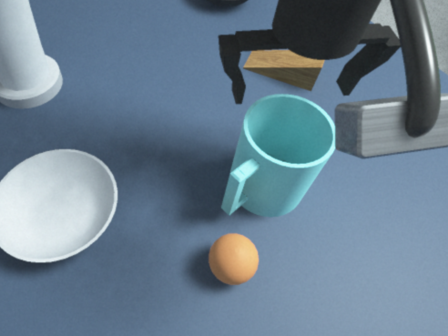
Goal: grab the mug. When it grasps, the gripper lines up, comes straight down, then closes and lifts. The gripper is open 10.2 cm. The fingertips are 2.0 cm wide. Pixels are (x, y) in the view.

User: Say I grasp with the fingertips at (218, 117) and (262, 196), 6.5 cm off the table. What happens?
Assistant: It's held firmly, and lifts cleanly.
